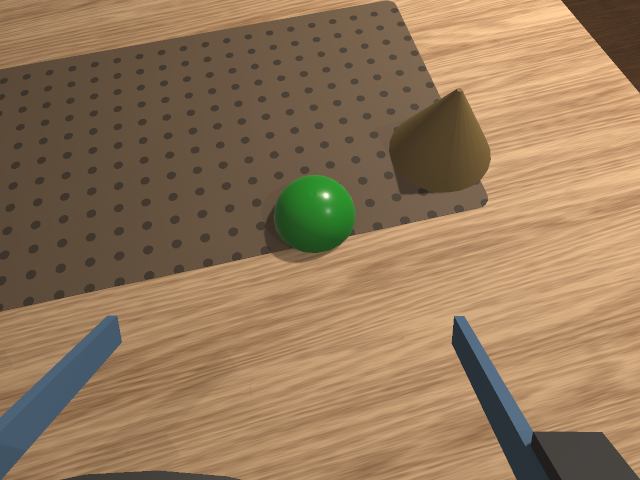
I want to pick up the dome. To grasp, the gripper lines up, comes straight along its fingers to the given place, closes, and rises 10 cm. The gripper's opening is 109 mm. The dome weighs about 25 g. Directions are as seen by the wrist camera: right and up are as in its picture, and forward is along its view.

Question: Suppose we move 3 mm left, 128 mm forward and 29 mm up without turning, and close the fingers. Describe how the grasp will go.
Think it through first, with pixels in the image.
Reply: Open fingertips: [210, 239] and [384, 238]
Their height above the table: 11 mm
Way in: clear.
The fingers overlap it by 3 mm from their tips.
They only catch its edge, so the first finger pushes it aside.
Answer: A finger catches its edge, and pushes it aside.

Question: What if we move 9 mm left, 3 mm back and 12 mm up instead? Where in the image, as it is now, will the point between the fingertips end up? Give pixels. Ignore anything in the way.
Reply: [253, 291]

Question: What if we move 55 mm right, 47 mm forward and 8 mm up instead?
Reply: [418, 287]

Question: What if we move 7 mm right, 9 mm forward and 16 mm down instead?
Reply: [307, 370]

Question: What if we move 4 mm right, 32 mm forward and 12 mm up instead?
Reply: [301, 281]
